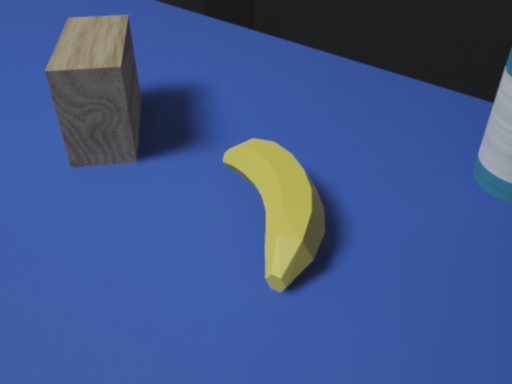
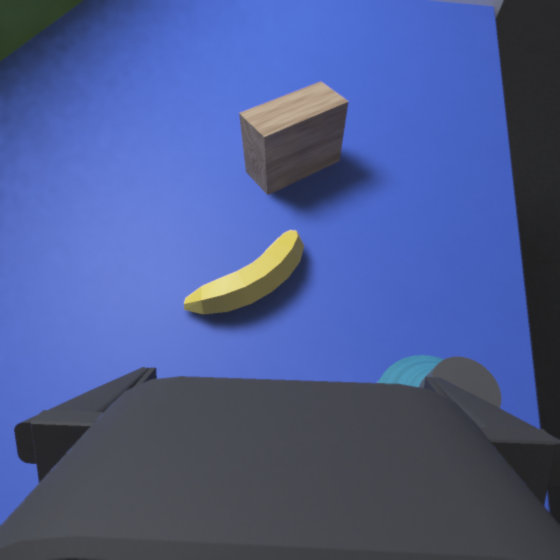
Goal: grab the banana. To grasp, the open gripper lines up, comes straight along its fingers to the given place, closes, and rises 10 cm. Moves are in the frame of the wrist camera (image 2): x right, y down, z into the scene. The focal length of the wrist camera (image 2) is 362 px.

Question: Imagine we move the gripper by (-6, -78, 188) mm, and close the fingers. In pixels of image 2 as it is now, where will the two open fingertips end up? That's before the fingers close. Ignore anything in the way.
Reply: (219, 235) and (334, 238)

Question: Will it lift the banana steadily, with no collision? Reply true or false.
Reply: false

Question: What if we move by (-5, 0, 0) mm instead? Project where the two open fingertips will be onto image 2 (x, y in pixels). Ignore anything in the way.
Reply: (144, 372) and (411, 381)

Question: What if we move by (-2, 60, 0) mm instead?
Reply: (152, 524) and (419, 537)
